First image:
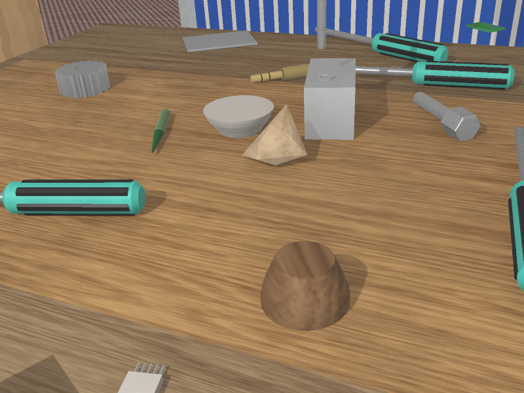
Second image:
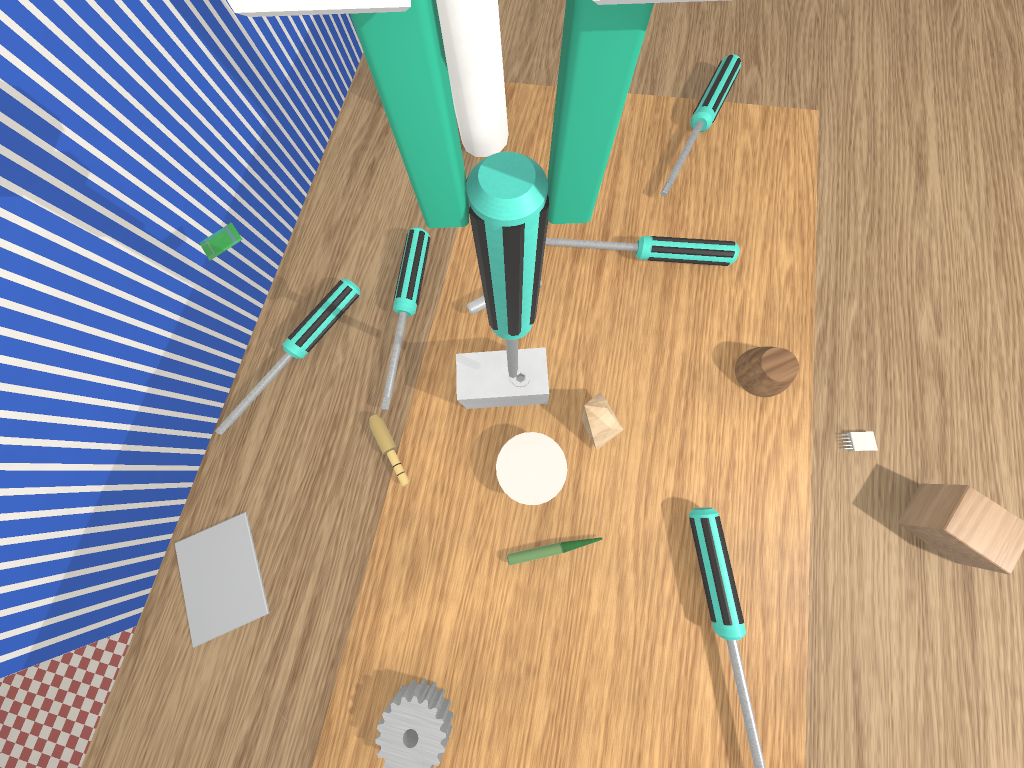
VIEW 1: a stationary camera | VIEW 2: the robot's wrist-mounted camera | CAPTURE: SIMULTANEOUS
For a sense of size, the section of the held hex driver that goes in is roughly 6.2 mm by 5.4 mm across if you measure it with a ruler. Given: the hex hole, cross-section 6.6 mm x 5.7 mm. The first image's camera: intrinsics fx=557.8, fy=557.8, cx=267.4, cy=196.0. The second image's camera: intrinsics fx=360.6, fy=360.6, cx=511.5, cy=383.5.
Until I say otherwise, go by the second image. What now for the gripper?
Tilt the held hex driver's rear end 3 deg left, pivoting on its tip. Move the held hex driver 4.2 mm right and 2.5 mm toward the top of the picture. Then guide it straight in.
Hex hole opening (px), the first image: (324, 75)
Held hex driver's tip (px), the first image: (321, 48)
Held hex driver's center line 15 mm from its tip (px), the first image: (321, 26)
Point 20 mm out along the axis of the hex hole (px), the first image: (324, 47)
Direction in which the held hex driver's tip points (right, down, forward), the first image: [0.05, 0.83, 0.56]
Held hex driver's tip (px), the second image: (513, 373)
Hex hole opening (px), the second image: (520, 377)
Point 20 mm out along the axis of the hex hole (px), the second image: (519, 369)
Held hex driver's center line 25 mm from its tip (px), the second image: (512, 362)
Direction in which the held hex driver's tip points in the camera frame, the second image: [0.01, 0.24, 0.97]
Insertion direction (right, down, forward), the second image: [0.07, 0.23, 0.97]
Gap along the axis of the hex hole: 18.5 mm
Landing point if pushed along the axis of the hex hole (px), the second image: (514, 380)
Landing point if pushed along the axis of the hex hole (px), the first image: (321, 73)
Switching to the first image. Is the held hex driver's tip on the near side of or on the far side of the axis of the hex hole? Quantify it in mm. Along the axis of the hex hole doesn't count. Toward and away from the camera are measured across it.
4.4 mm to the far side
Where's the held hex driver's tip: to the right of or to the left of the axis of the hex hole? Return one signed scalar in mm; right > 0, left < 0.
-2.0
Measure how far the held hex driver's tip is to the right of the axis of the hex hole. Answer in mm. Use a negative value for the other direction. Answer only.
-2.0
